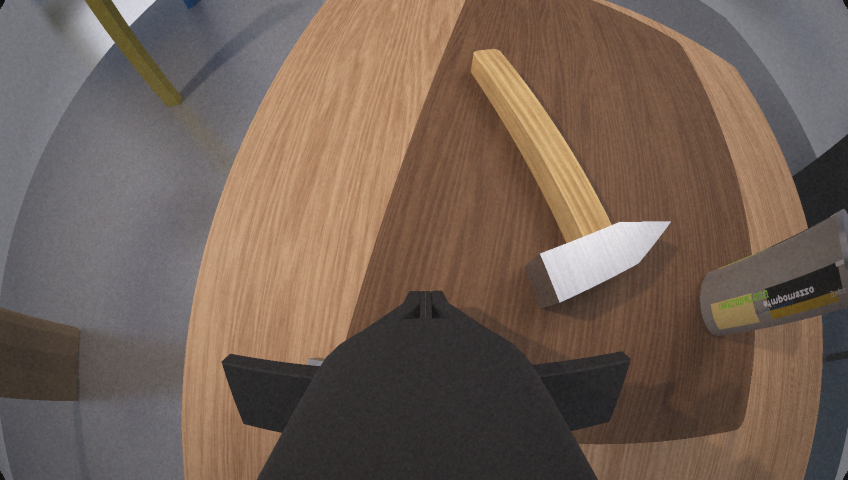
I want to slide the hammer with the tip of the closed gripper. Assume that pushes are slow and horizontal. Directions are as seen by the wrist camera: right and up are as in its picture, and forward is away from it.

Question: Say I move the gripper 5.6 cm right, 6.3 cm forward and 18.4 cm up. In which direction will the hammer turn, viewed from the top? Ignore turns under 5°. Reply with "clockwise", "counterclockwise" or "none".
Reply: clockwise

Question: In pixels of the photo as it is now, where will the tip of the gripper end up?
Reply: (492, 58)

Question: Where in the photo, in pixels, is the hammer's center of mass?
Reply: (591, 244)

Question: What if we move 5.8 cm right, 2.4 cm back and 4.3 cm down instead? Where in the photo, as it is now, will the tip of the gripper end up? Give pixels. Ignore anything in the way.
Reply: (543, 393)
